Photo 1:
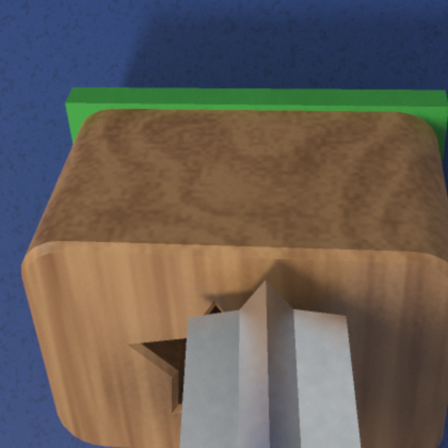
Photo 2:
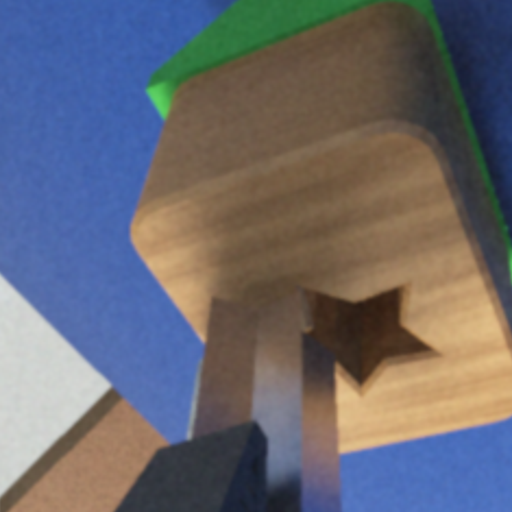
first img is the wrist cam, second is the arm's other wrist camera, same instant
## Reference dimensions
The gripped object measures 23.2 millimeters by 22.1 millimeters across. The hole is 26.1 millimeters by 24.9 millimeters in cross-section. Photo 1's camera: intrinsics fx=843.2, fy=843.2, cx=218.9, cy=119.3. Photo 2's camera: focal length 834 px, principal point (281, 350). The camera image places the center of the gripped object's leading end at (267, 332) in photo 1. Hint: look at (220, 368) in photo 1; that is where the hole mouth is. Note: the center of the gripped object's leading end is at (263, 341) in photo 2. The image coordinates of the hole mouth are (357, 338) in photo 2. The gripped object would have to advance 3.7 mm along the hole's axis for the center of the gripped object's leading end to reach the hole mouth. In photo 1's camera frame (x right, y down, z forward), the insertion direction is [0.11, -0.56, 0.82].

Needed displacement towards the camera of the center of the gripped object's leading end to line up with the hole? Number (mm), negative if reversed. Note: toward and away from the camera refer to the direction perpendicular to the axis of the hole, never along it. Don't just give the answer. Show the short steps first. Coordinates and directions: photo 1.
Photo 1: tip at (267, 332), hole at (220, 368)
Photo 2: tip at (263, 341), hole at (357, 338)
Let g be the gap along the axis, d the offset away from photo 1's camera, and s the offset to the right in photo 1
s ≈ 6.7 mm
In photo 1 it looks -6.2 mm out along the axis: 0.78 g + 0.63 d - 0.02 s = -6.2
In photo 2 it looks -15.4 mm across the axis (right is positive): 0.96 d - 0.26 s = -15.4
Solving: g = 3.7 mm, d = -14.2 mm
=> -14.2
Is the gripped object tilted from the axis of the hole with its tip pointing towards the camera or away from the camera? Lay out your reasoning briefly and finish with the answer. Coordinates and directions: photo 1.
If it were straight, the gripped object would be seen about 48° from end-on
It's seen about 54° from end-on
Its rear end leans 54 - 48 = 6° away from the camera, so its tip points towards the camera
=> towards
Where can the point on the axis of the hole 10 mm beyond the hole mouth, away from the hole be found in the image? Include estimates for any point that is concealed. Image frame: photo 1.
(213, 421)
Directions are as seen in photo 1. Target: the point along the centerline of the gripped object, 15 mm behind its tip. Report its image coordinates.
(269, 424)
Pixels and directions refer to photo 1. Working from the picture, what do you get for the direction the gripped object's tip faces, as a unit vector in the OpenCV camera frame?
[0.02, -0.64, 0.77]
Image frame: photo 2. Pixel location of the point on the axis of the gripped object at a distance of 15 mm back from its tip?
(259, 404)
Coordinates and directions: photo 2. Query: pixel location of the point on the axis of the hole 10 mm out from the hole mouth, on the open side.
(356, 383)
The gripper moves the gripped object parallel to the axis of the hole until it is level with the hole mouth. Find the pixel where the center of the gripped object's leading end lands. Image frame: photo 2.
(265, 325)
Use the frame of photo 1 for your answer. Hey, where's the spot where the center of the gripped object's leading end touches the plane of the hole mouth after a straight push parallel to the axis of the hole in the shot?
(268, 313)
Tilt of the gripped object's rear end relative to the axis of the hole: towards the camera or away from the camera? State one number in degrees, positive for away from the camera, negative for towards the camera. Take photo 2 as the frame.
-7
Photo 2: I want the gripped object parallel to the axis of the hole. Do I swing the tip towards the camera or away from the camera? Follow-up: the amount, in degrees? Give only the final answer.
towards, 7°
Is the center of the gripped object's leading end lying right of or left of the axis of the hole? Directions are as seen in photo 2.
left
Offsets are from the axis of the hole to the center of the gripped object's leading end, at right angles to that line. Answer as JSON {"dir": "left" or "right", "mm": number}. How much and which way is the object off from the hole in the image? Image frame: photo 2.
{"dir": "left", "mm": 15.6}
